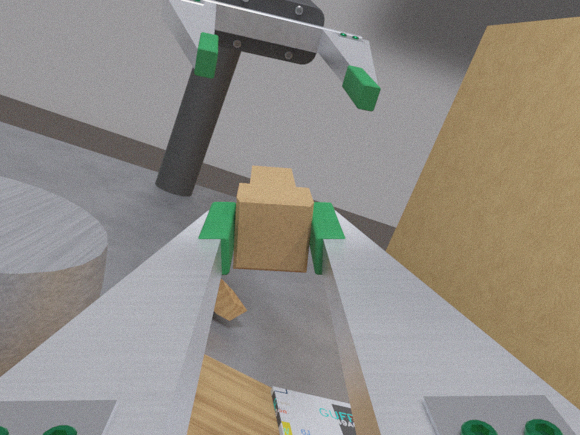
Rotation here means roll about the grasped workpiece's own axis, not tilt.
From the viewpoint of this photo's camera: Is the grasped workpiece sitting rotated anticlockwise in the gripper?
No
